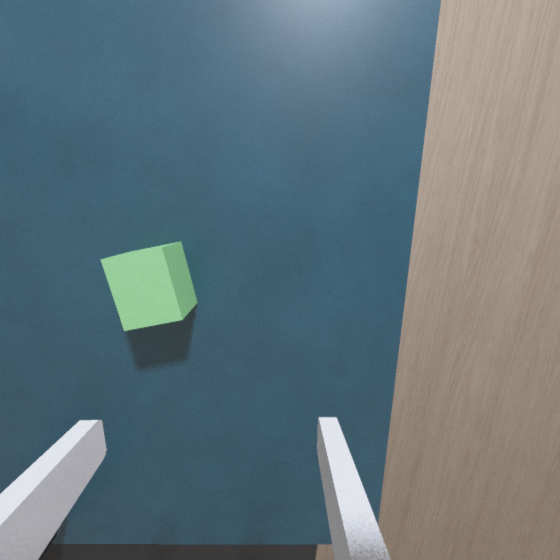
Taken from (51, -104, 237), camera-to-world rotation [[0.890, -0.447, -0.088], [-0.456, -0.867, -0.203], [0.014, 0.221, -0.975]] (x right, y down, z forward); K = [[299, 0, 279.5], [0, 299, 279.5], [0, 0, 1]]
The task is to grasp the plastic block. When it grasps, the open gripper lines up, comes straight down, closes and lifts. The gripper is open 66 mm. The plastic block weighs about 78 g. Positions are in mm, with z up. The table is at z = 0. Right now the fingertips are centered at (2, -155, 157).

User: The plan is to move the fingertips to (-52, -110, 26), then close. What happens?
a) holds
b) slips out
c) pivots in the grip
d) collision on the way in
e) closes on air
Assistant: a
